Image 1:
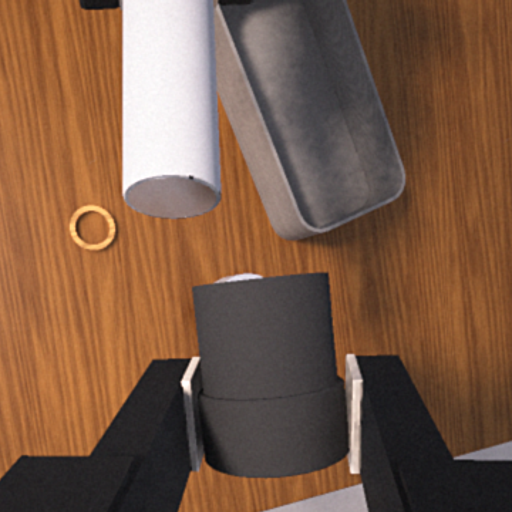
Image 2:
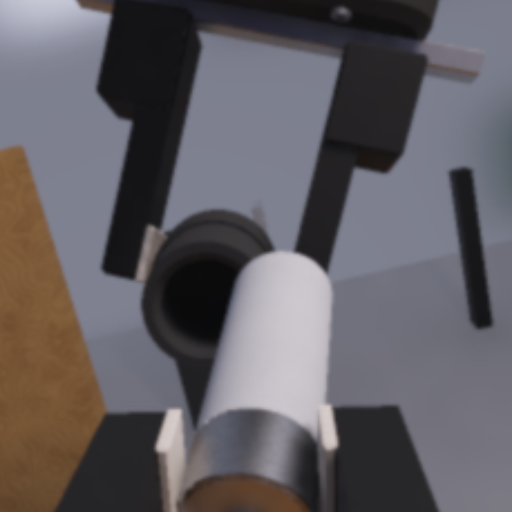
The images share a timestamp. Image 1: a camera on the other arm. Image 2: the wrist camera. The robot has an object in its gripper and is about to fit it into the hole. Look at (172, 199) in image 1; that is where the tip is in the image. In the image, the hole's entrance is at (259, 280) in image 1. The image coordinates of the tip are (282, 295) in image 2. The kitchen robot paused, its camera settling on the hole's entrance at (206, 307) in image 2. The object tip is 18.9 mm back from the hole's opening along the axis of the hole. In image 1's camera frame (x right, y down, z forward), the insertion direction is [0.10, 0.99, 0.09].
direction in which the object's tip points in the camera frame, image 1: [0.04, 0.98, -0.18]
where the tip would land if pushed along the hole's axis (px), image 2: (281, 275)
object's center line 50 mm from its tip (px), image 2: (258, 441)
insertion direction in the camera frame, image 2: [0.12, -0.37, 0.92]
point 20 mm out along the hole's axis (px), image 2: (198, 330)
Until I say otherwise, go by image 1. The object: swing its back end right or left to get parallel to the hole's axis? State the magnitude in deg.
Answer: left, 4°
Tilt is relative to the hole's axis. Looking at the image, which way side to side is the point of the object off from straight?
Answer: Left
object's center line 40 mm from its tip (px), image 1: (169, 37)
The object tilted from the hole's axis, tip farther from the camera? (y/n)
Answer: no
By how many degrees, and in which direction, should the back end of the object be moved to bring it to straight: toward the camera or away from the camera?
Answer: 15°, toward the camera
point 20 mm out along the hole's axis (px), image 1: (251, 194)
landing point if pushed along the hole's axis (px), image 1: (182, 287)
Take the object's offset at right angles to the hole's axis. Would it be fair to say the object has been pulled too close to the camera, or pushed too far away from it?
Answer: pulled
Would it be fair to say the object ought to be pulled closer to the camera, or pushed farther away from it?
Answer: pushed
